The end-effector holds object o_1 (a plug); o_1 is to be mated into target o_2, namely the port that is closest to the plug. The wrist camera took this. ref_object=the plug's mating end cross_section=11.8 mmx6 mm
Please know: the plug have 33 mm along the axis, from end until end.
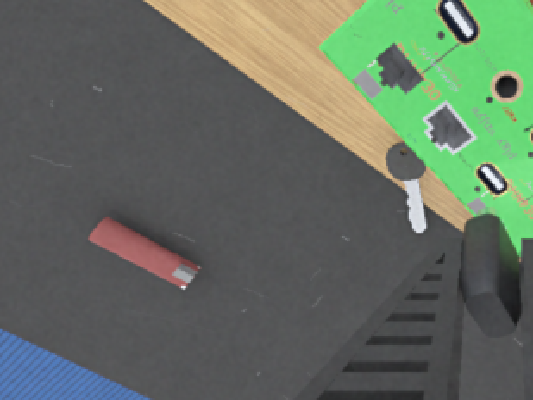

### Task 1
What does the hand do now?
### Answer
Roll the plug 13° anticlockwise, as seen from its back end. Shift the plug 1.4 mm away from the viewer. Then push it straight in.
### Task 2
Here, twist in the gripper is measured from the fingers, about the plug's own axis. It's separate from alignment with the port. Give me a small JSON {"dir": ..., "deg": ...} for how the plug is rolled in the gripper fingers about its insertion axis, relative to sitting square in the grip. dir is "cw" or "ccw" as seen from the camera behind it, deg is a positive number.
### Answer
{"dir": "ccw", "deg": 23}
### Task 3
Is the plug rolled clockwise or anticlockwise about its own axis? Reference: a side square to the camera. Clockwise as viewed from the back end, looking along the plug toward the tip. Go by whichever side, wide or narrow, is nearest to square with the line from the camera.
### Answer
anticlockwise
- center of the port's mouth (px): [492, 179]
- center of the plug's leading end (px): [492, 223]
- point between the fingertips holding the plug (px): [491, 266]
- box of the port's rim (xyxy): [476, 163, 508, 194]
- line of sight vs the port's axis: 29°
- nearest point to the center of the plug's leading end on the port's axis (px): [492, 228]
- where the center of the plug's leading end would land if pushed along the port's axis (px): [492, 175]
